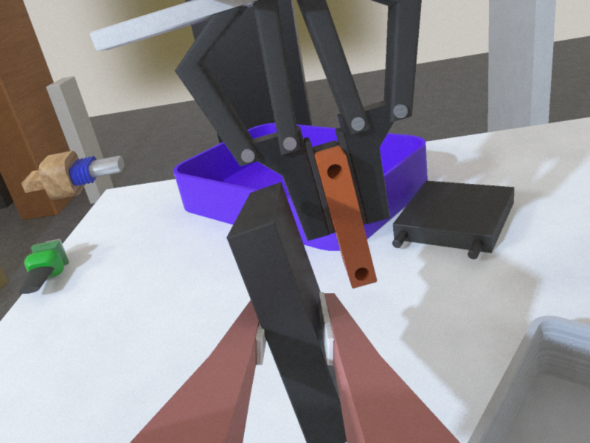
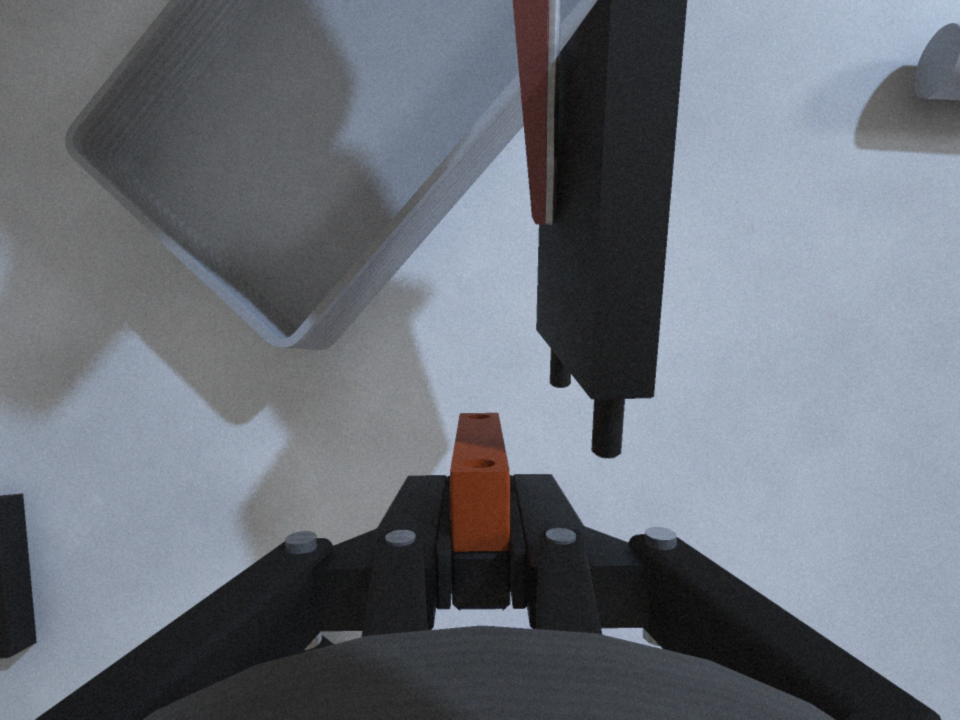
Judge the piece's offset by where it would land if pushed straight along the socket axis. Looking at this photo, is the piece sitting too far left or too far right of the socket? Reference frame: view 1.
It's sitting too far left.

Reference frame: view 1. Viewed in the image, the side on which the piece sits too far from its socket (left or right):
Left

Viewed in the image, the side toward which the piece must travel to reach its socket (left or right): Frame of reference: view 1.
Right

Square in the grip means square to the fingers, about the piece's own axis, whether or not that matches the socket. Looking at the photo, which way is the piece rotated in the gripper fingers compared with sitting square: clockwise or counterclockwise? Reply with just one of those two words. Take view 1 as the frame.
counterclockwise

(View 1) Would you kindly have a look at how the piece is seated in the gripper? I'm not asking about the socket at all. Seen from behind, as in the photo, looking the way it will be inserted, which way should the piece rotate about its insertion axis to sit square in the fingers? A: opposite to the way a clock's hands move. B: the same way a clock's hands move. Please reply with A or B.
B

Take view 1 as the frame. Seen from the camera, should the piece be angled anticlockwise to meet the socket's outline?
No

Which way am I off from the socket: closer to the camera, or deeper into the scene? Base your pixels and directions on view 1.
Deeper into the scene.

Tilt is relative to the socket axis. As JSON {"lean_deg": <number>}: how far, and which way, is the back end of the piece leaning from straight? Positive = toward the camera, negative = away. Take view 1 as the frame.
{"lean_deg": 9.3}

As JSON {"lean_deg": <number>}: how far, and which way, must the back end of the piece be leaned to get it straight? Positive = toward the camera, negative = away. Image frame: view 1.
{"lean_deg": -9.3}

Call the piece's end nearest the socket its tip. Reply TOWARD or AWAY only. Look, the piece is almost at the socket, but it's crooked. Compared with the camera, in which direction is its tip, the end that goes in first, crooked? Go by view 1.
AWAY
